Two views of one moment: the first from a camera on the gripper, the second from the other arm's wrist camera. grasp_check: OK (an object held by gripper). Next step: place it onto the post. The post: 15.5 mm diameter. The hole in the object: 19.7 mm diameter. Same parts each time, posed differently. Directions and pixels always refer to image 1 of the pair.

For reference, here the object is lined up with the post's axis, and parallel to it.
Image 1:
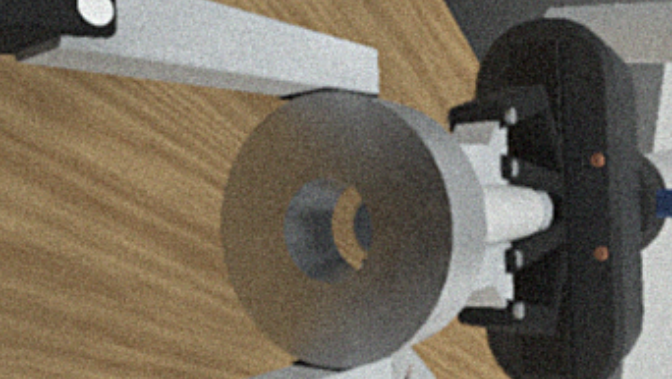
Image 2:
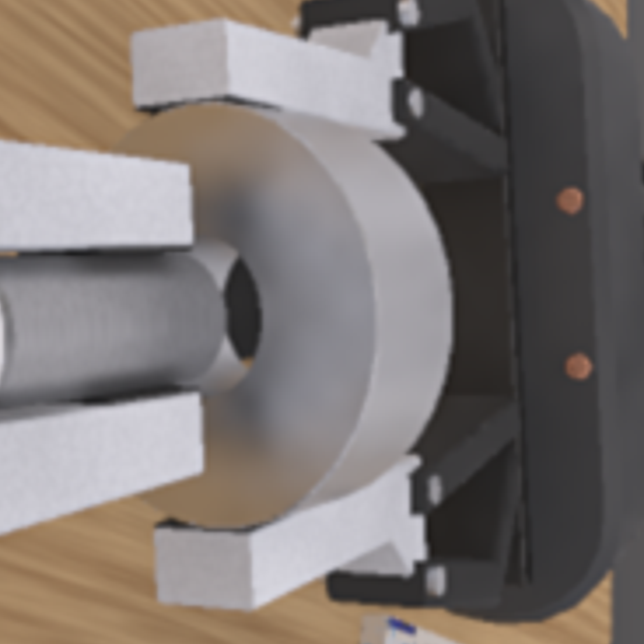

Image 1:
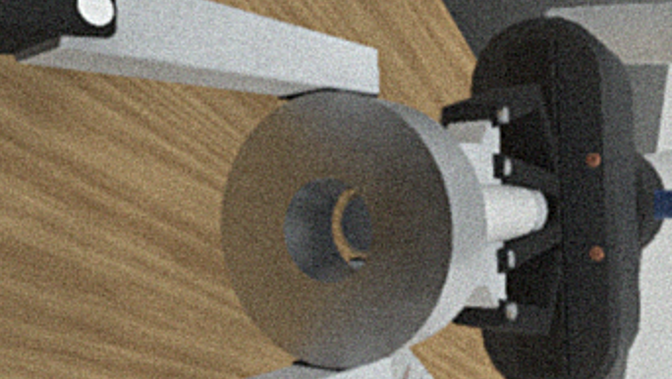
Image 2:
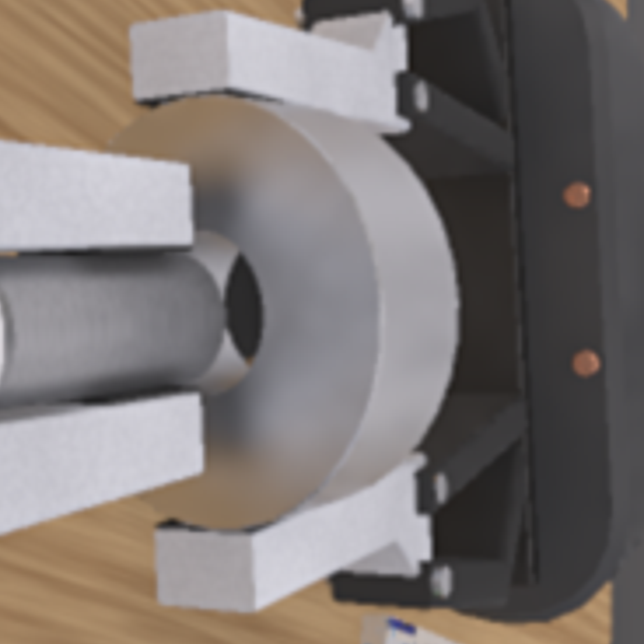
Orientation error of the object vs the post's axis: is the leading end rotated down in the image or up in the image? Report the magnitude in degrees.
0°
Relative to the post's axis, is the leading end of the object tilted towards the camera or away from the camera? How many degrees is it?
0°
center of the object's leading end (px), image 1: (371, 225)
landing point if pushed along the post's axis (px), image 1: (372, 225)
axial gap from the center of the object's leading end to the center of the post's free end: 0 mm

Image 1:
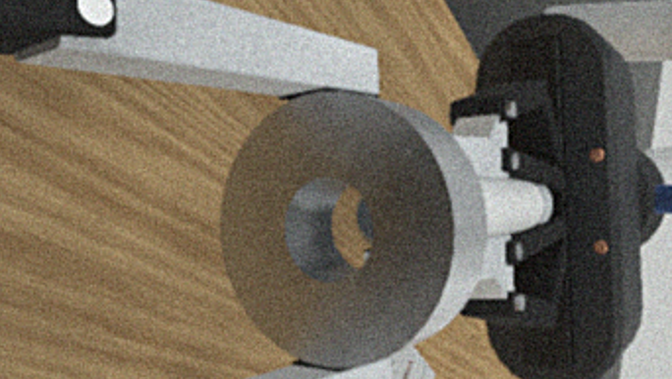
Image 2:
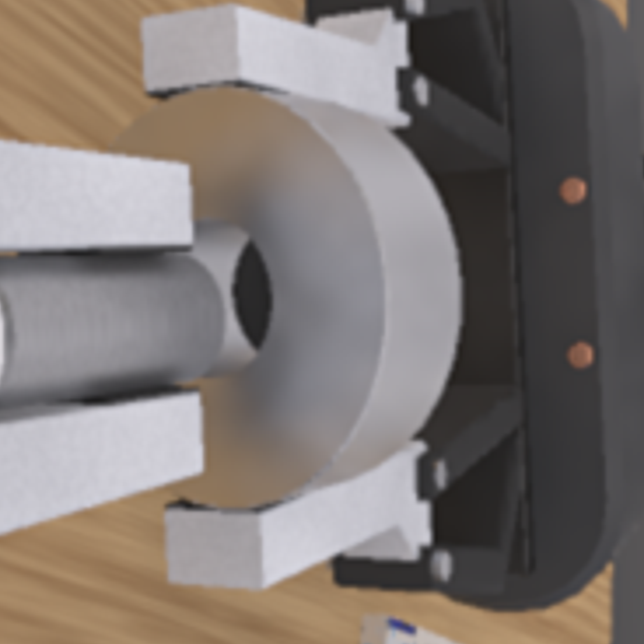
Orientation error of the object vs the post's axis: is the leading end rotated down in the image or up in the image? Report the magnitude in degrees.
0°
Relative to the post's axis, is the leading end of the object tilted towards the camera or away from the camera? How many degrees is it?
0°
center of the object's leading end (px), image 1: (371, 225)
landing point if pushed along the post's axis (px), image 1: (381, 224)
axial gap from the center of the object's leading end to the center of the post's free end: 4 mm

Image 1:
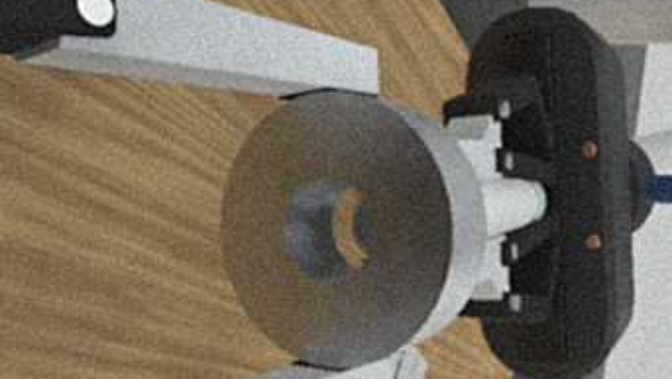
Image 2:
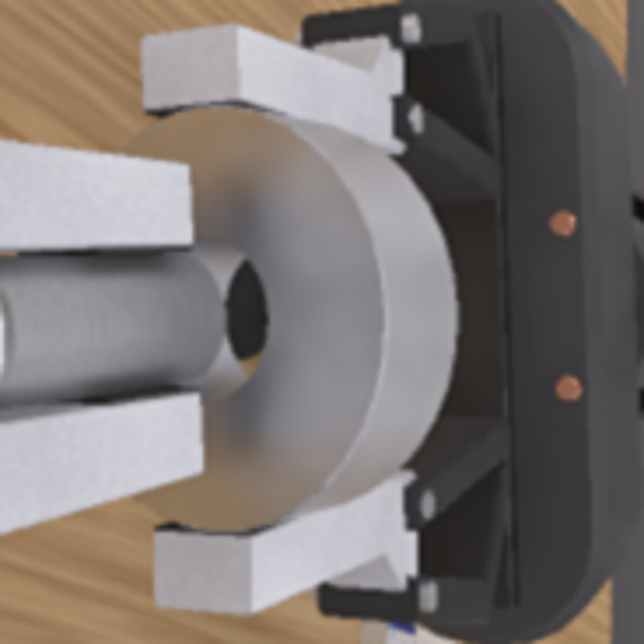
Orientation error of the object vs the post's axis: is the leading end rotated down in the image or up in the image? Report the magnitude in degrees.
2° down
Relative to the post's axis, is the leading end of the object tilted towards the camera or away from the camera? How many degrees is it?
1° towards
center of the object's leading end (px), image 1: (371, 225)
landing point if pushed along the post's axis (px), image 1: (378, 224)
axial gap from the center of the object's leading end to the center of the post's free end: 3 mm
